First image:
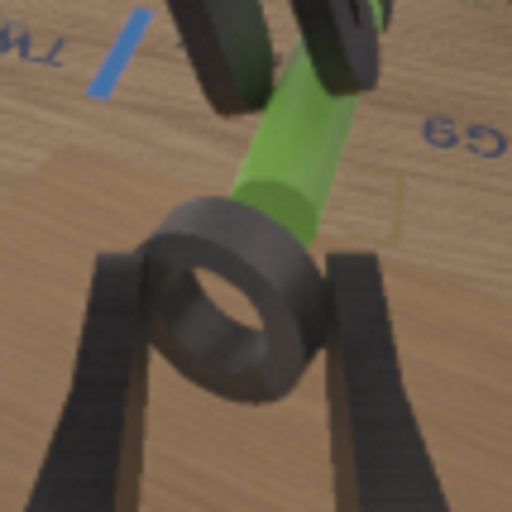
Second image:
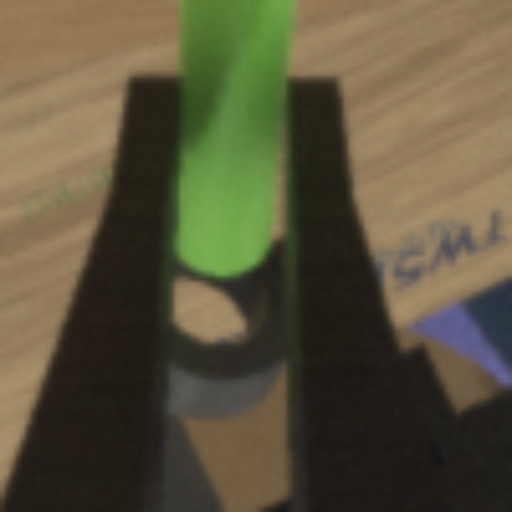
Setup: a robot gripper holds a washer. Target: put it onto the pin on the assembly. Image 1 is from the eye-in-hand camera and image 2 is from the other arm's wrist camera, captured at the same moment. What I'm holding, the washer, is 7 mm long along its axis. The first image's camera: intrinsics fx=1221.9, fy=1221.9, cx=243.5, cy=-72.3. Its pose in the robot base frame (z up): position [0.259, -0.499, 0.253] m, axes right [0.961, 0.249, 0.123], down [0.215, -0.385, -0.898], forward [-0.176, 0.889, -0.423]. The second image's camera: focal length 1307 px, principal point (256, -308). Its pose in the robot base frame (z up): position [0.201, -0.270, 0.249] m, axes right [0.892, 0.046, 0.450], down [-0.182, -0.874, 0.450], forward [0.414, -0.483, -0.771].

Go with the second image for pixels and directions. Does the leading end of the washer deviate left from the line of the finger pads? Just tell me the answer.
No
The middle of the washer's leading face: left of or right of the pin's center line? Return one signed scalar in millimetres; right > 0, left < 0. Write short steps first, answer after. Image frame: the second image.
Leading end at (211, 290), pin at (220, 230)
Gap along the axis ≈ 10.4 mm
Pushed straight on, it lands at (216, 230)
Its miss has a component of 4.4 px left
Scale that way ≈ 9.36 px/mm
Offset = 4.4 / 9.36 = 0.5 mm
Answer: -0.5
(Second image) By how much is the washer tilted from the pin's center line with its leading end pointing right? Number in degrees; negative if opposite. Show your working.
Leading end at (211, 290)
10 mm back along its center line: (185, 347)
If it were straight, that would be at (207, 344)
The difference has a component of 22.0 px left
At about 8.73 px/mm, that's 22.0 / 8.73 = 2.5 mm
Its tail end leans asin(2.5 / 10) = 14° that way, so its leading end points right
Answer: +14
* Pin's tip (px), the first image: (271, 218)
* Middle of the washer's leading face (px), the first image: (244, 279)
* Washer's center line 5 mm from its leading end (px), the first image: (220, 309)
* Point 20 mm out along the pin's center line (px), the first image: (224, 344)
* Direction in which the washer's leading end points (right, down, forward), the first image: [0.50, -0.40, 0.77]
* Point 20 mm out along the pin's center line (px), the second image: (212, 342)
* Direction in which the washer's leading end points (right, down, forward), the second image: [0.31, -0.85, -0.43]
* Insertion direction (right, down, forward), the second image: [0.06, -0.86, -0.51]
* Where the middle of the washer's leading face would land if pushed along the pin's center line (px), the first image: (267, 218)
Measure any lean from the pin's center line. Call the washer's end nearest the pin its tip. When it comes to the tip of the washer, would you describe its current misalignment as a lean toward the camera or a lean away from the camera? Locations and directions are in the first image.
Toward
